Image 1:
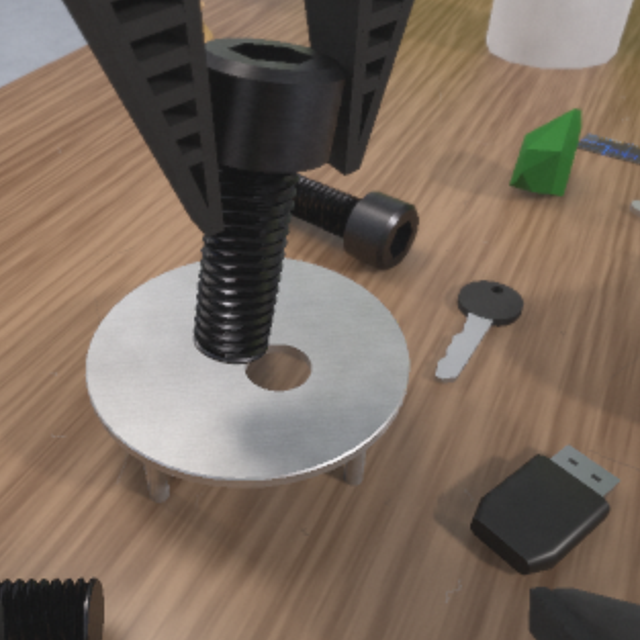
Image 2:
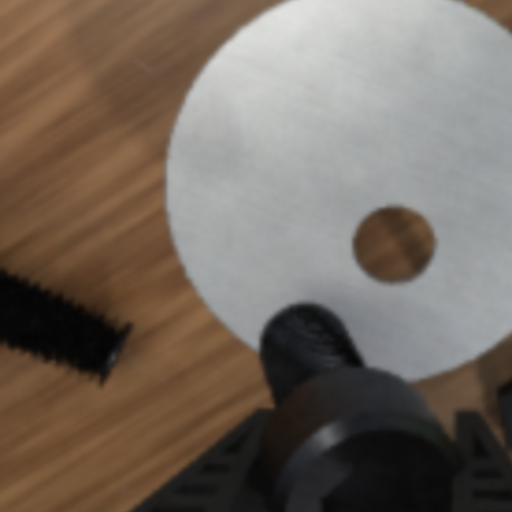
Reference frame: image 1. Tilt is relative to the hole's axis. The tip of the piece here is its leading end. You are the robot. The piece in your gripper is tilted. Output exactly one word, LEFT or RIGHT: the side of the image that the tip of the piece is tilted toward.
LEFT

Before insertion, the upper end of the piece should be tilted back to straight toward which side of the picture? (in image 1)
Left

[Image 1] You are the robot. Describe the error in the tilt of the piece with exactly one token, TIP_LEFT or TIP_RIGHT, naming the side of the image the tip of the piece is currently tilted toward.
TIP_LEFT

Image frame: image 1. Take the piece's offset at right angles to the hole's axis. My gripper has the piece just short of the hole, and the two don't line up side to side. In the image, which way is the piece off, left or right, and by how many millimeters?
Left, 11 mm

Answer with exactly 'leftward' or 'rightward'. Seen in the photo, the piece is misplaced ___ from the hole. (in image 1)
leftward

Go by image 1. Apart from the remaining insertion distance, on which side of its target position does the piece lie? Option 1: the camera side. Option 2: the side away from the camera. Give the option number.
1

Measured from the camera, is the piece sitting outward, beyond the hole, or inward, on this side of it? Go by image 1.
Inward

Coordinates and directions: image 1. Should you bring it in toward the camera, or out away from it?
Out away from it

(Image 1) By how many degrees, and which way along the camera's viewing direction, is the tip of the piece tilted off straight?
7.8° toward the camera

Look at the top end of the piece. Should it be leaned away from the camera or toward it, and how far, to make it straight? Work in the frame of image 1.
Toward the camera, 7.8 degrees
